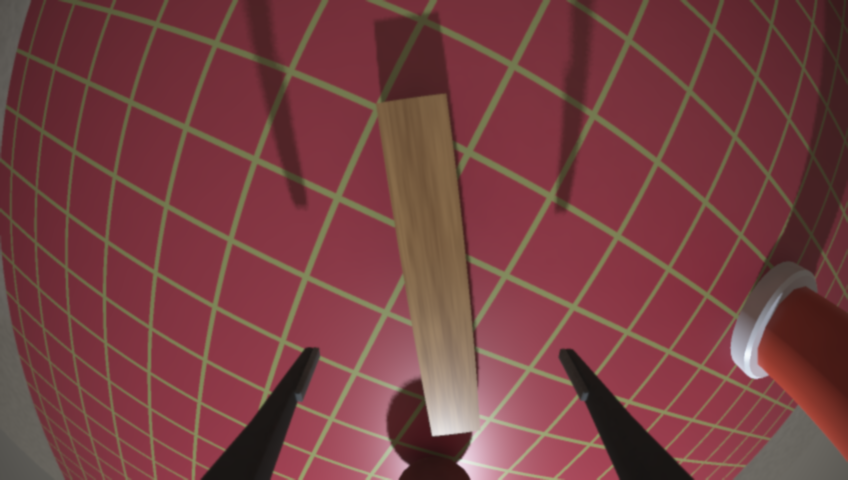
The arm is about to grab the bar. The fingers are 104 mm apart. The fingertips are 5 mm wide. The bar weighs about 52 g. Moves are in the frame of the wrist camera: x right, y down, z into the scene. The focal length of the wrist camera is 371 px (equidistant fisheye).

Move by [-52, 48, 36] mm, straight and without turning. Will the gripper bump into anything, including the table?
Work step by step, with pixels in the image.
Path of the gripper's tip: [441, 356] to [342, 415]
Height above the table: 33 mm to 14 mm
After 56 mm, a finger hits the bar at [472, 400].
Answer: Yes.

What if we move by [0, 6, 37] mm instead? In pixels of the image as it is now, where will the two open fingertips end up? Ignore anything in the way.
[339, 343] and [534, 344]
